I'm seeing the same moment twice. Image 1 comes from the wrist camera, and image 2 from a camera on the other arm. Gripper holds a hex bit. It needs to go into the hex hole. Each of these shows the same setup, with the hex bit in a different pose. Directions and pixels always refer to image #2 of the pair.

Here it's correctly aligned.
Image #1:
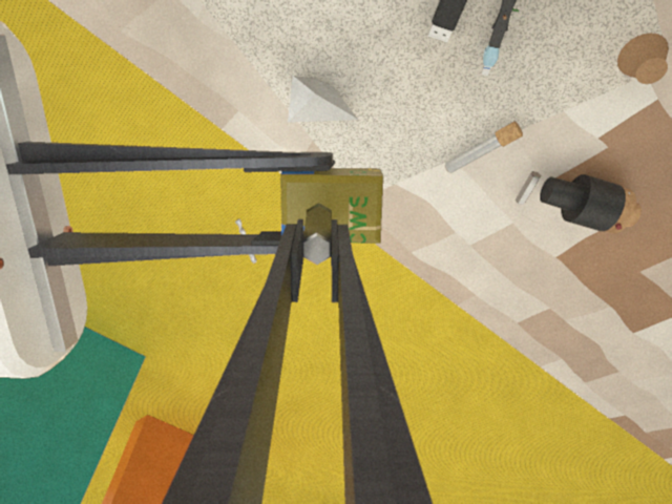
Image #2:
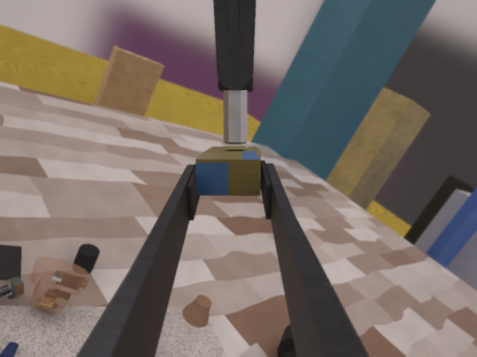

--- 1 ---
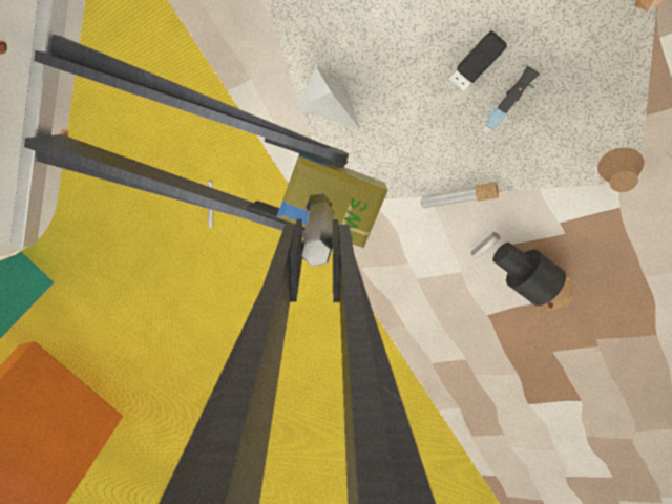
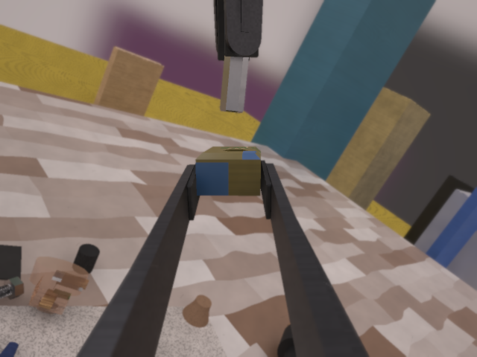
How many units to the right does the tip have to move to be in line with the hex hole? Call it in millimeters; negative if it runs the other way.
1.5

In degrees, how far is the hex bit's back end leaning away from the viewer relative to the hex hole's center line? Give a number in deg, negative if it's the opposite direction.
-0.4

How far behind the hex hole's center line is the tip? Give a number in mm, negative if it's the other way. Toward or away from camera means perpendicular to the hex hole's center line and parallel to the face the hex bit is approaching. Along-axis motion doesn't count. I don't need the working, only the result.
0.7

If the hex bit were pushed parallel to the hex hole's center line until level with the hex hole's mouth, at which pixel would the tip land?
[231, 150]

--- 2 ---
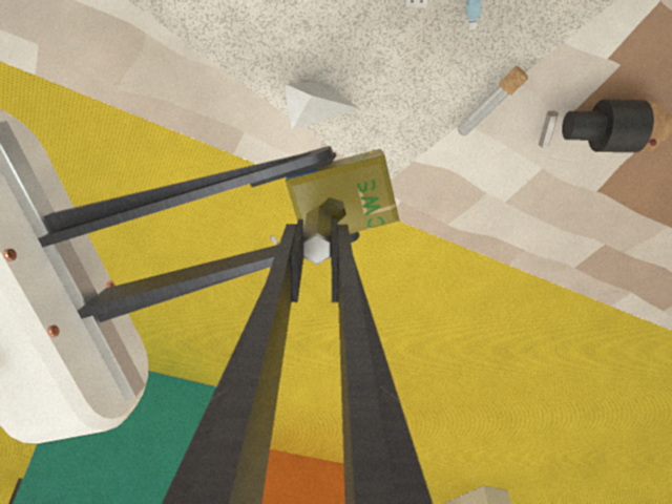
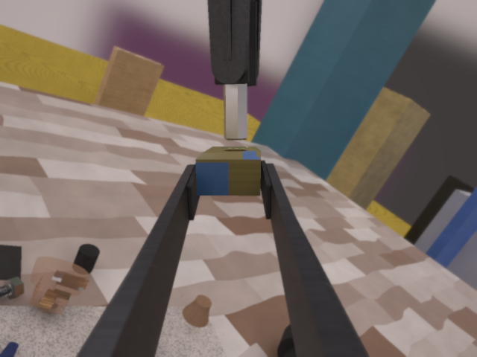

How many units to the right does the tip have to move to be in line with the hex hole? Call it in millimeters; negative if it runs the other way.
0.0

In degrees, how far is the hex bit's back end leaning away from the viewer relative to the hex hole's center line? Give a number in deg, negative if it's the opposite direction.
0.0

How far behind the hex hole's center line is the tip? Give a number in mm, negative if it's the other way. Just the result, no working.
-5.0

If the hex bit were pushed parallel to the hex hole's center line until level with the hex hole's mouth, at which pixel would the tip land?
[235, 151]
